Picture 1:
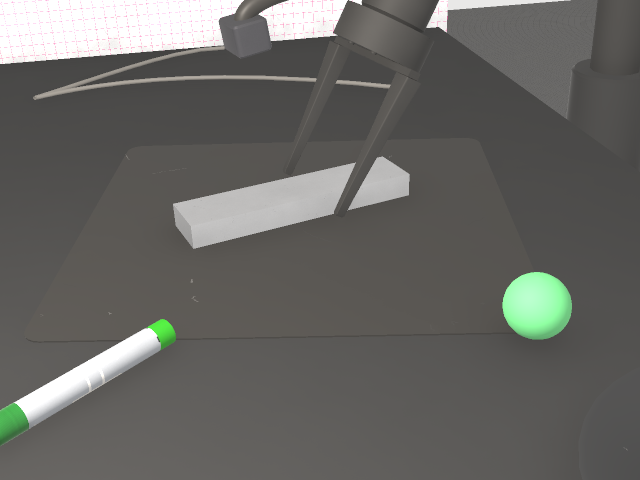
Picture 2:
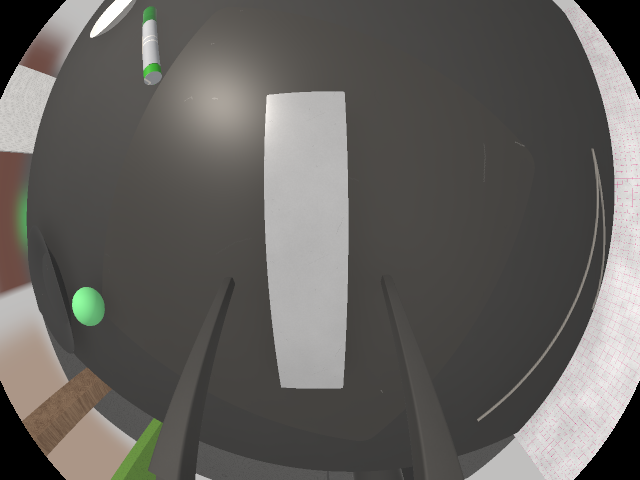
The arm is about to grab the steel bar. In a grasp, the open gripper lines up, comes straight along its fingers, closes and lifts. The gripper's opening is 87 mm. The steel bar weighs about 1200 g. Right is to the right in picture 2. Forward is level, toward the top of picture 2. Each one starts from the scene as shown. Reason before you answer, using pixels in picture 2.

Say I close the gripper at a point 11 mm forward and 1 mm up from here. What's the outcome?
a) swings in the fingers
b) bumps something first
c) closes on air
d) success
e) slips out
Open fingertips: [232, 263] and [383, 259]
Their height above the table: 13 mm
Way in: clear.
The fingers overlap it by 9 mm from their tips.
Width at the pads: 42 mm
Once gripped, the pads press on it head-on.
Weight: about 1200 g
Center of mass: [308, 256]
The pads can hold that.
Answer: d

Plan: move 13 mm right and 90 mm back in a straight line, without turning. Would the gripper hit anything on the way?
Path of the gripper's tip: [305, 281] to [327, 392]
Height above the table: 12 mm to 12 mm
Nothing is in the way.
Answer: No

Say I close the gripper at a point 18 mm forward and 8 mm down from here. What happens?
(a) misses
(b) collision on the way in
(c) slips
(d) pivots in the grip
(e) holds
Open fingertips: [236, 248] and [379, 244]
Their height above the table: 4 mm
Way in: clear.
The fingers overlap it by 19 mm from their tips.
Width at the pads: 43 mm
Once gripped, the pads press on it head-on.
Weight: about 1200 g
Center of mass: [308, 256]
The pads can hold that.
Answer: e

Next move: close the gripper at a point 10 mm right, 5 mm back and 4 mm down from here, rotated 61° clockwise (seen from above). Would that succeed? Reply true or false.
Open fingertips: [284, 223] and [356, 339]
Their height above the table: 8 mm
Way in: a finger hits the steel bar at [265, 231].
Answer: false

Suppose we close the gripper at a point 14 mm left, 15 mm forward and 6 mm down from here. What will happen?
Open fingertips: [215, 253] and [357, 250]
Their height above the table: 6 mm
Way in: clear.
The fingers overlap it by 17 mm from their tips.
Width at the pads: 42 mm
Once gripped, the pads press on it head-on.
Weight: about 1200 g
Center of mass: [308, 256]
The pads can hold that.
Answer: It's held firmly, and lifts cleanly.

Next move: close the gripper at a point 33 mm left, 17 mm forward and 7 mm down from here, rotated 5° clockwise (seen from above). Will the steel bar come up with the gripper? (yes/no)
Open fingertips: [192, 243] and [324, 253]
Their height above the table: 5 mm
Way in: a finger hits the steel bar at [330, 280].
Answer: no
